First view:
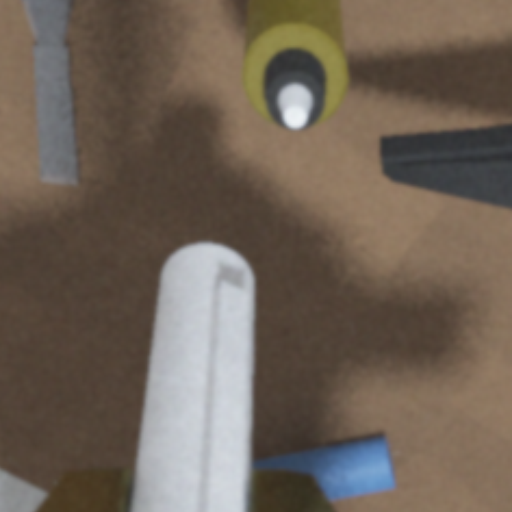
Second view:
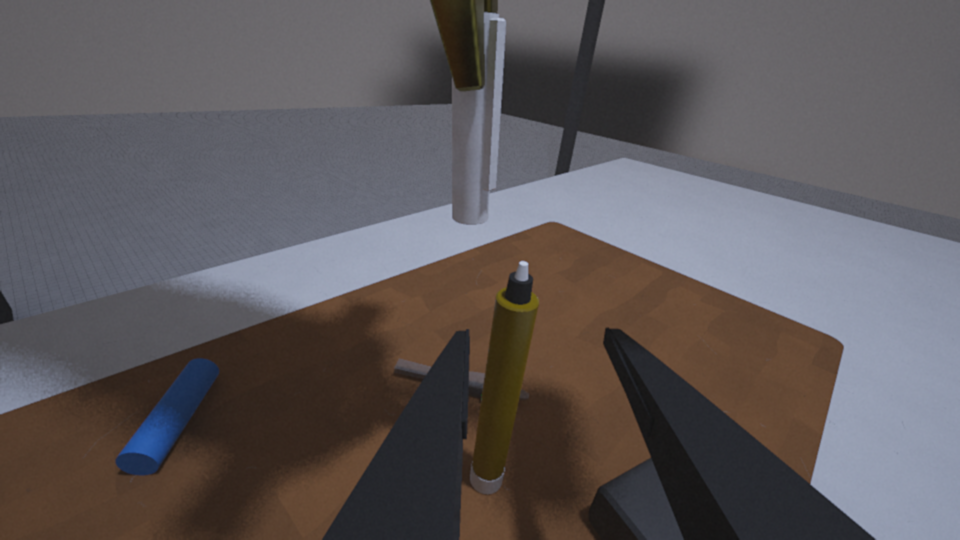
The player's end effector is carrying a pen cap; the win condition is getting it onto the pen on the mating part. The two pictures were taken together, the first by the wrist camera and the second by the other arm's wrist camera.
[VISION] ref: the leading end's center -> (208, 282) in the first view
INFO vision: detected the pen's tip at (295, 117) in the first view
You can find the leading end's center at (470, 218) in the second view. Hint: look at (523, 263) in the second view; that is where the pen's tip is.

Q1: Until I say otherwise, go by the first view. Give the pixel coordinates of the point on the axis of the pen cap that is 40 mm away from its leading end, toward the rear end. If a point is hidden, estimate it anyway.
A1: (192, 496)

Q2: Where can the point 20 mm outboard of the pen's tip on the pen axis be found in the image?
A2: (295, 187)

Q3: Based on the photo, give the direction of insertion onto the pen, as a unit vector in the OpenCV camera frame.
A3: [-0.06, -0.65, 0.75]

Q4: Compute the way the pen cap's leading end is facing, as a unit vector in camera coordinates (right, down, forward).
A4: [-0.07, -0.70, 0.72]

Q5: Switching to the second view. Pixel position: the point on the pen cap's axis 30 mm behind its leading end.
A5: (472, 121)

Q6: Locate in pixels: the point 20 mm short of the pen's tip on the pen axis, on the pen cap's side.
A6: (534, 202)

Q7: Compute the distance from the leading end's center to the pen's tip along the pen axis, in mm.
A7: 7.7 mm

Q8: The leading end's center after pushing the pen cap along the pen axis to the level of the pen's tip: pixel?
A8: (468, 239)

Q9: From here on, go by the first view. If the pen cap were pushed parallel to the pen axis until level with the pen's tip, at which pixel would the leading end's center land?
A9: (211, 253)

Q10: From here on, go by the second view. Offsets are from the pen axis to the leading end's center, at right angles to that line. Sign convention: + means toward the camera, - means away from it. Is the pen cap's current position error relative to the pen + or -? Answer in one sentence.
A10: The error is -.

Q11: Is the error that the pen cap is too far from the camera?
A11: Yes

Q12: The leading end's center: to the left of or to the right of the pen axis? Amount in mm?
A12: Left, 18.8 mm

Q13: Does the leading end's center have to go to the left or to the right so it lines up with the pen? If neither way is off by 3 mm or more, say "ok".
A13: Right

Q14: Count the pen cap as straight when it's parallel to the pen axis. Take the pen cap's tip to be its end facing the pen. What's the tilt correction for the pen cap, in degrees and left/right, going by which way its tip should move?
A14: 3° left

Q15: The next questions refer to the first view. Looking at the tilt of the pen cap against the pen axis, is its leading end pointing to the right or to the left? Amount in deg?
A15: Left, 1°

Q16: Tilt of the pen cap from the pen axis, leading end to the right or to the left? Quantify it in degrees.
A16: Left, 1°
